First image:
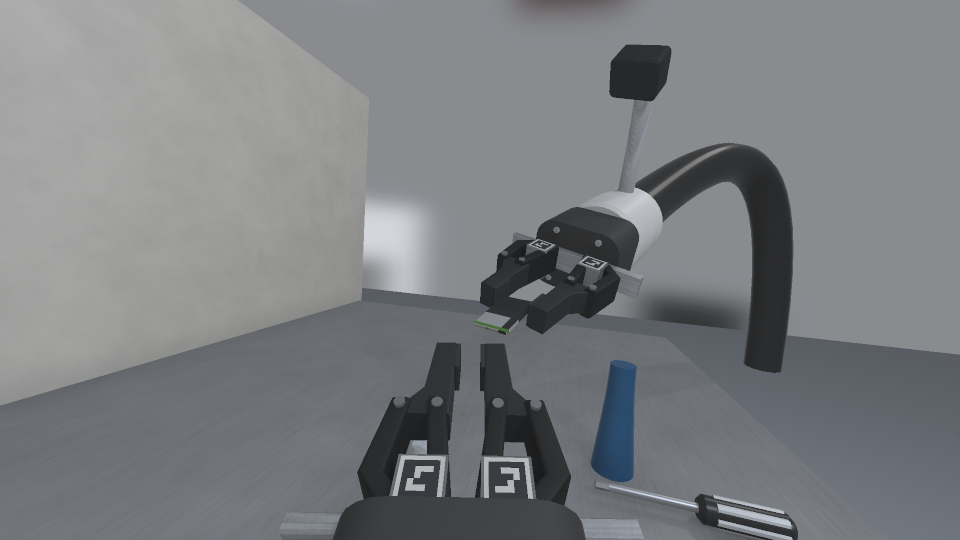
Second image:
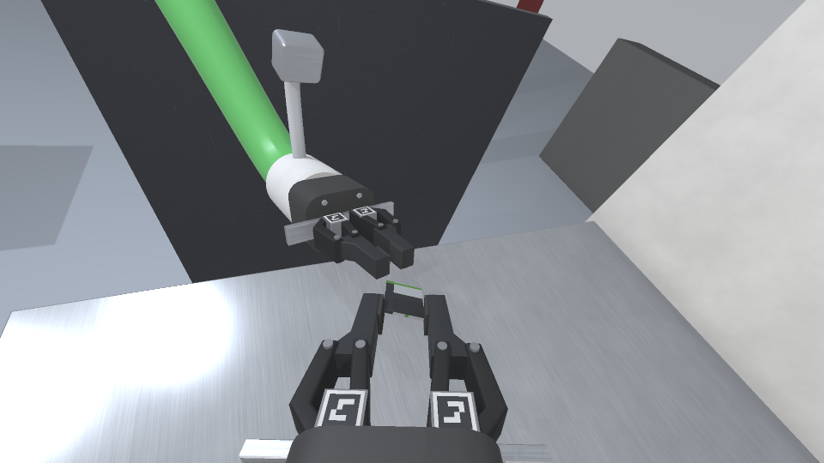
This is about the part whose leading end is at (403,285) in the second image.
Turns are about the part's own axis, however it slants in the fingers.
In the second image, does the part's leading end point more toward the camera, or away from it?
away

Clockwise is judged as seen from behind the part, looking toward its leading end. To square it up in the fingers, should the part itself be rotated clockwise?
no

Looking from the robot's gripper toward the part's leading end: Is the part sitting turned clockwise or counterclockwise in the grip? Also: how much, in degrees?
14.3° clockwise

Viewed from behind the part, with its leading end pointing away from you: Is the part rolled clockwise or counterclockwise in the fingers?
clockwise

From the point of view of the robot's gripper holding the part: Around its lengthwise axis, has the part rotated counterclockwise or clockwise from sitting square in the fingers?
clockwise
